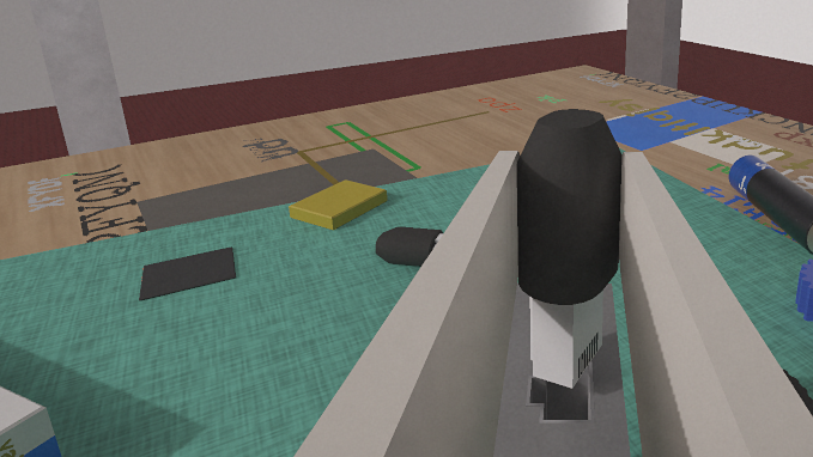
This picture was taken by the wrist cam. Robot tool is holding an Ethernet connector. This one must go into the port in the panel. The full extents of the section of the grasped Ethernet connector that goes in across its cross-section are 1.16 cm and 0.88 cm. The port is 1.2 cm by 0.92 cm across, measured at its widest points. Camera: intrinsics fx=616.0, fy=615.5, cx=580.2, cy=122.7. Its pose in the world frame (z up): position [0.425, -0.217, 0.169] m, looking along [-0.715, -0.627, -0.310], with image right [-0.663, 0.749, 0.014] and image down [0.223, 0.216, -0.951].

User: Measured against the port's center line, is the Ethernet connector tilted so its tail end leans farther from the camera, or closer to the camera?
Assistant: Farther

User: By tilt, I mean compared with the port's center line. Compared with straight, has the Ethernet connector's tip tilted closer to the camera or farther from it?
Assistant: Closer to the camera.

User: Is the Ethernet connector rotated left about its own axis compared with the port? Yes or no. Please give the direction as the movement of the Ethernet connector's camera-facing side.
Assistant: Yes

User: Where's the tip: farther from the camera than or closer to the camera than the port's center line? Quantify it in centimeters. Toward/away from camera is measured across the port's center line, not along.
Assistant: 0.3 cm farther

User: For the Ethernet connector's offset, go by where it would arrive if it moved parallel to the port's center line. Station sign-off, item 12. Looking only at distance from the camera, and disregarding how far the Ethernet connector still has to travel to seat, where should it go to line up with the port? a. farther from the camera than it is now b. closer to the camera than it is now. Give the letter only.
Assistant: b

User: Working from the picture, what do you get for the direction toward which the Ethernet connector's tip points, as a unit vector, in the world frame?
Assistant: [0.04, 0.03, -1.00]

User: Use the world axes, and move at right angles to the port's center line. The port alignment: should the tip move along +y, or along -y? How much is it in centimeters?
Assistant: 0.2 cm +y

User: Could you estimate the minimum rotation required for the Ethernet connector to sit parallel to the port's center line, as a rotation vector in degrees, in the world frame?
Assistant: [-2, 2, 0]

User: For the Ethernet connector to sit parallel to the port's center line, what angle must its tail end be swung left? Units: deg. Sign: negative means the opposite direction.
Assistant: 0

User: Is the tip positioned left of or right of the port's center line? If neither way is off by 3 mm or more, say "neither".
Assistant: neither

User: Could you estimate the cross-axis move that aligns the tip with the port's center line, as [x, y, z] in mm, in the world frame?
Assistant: [2.5, 2.0, 0.0]
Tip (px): (568, 361)
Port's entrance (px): (567, 390)
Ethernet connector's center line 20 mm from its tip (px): (569, 246)
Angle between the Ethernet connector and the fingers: 90°
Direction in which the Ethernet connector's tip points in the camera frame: [-0.01, 0.96, 0.26]
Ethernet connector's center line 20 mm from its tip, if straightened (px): (570, 249)
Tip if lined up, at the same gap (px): (567, 375)
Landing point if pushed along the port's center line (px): (568, 375)
